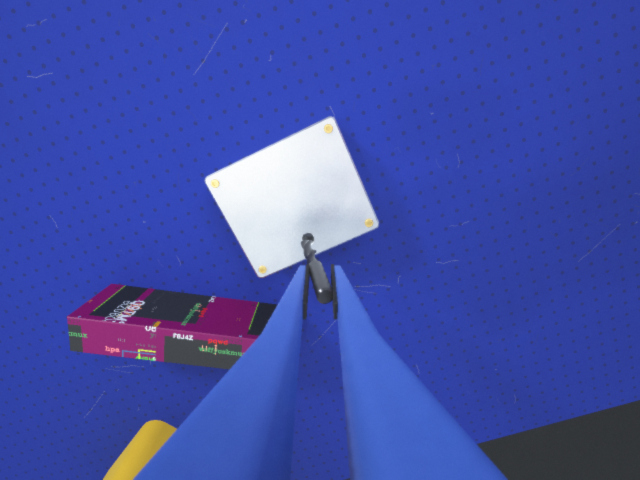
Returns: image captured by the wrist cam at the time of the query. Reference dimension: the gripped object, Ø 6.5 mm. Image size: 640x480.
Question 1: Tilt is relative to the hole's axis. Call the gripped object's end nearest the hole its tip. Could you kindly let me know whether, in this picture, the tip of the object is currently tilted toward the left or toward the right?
The tip is tilted toward the left.
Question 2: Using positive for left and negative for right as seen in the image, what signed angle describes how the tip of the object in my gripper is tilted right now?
8°
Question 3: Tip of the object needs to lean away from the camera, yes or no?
No
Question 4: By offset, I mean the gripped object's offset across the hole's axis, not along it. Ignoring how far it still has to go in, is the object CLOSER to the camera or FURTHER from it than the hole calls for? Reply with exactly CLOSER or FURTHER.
CLOSER
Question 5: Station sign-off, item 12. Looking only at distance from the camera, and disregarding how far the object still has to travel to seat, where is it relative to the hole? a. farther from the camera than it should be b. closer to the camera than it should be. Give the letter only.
b
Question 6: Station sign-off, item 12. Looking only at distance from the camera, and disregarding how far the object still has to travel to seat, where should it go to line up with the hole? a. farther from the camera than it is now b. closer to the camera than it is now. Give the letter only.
a
